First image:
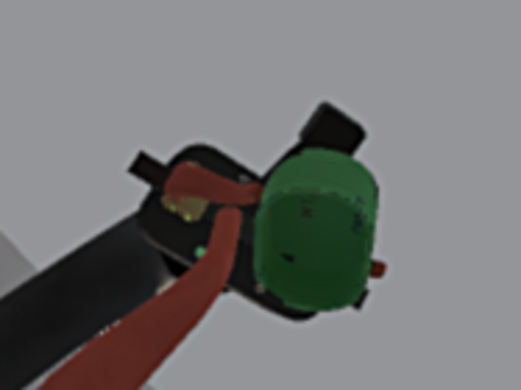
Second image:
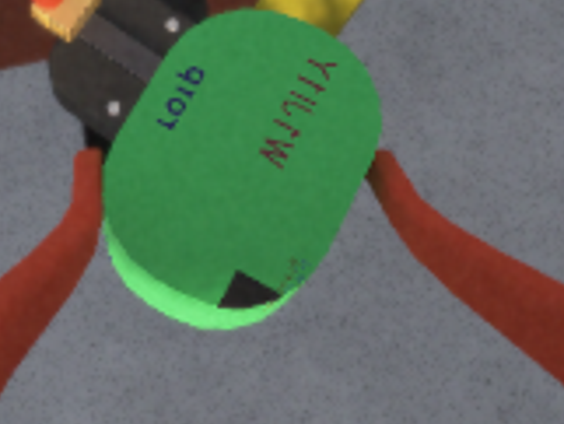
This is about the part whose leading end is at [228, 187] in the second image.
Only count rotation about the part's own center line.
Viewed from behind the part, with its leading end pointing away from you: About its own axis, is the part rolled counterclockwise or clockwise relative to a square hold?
clockwise
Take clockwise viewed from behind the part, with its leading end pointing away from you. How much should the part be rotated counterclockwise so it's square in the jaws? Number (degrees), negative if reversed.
+30.2
